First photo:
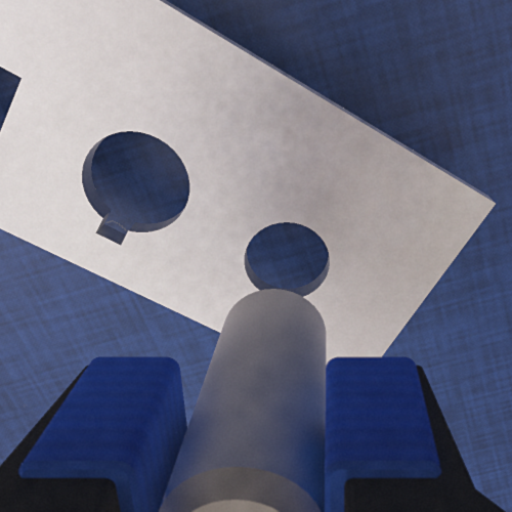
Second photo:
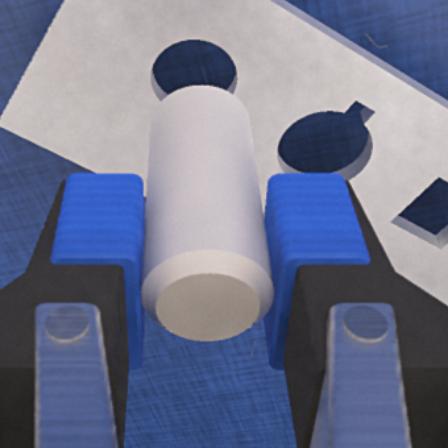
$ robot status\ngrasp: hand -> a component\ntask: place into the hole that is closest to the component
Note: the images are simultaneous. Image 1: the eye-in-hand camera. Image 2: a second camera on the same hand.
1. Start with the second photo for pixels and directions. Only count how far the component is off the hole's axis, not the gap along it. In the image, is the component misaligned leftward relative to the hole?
No
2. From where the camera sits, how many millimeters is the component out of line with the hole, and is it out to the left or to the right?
1.3 mm, to the right
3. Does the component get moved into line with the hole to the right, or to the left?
left
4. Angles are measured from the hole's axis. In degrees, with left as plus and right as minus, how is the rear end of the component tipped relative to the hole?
-2°
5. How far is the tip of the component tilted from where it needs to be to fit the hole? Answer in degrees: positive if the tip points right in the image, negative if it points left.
-2°
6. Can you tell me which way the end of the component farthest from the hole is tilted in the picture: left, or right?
Right
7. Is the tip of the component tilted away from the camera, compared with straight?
No
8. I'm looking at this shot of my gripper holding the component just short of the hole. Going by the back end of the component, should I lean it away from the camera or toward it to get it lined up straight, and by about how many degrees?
Toward the camera, 2°
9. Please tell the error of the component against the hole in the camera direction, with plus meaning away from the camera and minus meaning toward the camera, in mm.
-3.0 mm
